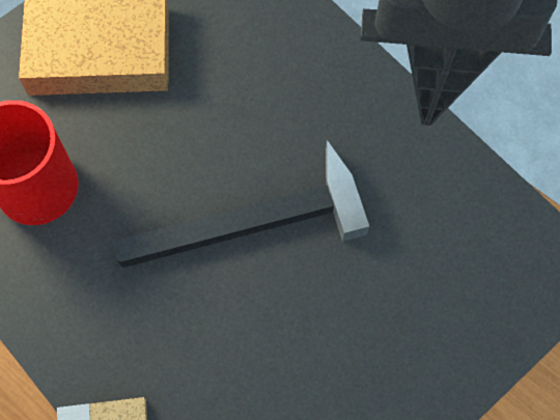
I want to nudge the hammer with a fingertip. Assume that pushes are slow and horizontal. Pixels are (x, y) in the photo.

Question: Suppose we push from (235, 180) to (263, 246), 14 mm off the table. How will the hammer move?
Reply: It slides, and turns counterclockwise by about 30° (seen from above).

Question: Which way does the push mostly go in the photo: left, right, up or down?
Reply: down
